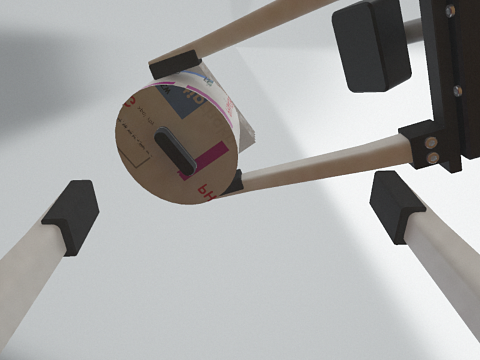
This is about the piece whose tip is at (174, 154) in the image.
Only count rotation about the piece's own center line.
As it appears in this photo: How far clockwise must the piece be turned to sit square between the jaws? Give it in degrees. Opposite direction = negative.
18
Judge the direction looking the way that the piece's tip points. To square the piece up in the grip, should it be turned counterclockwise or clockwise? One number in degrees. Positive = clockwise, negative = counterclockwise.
-18
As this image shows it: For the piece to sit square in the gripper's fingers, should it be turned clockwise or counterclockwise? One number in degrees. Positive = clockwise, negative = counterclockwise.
18
